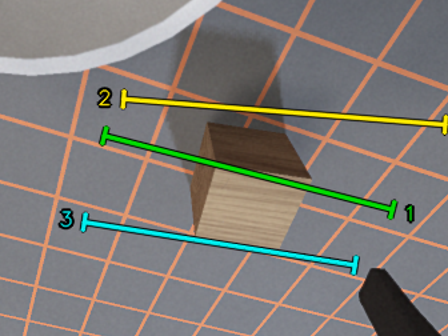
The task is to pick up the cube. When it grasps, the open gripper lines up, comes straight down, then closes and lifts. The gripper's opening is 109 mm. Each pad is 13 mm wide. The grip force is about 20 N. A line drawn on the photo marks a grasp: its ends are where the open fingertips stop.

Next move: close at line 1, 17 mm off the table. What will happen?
It's held firmly, and lifts cleanly.
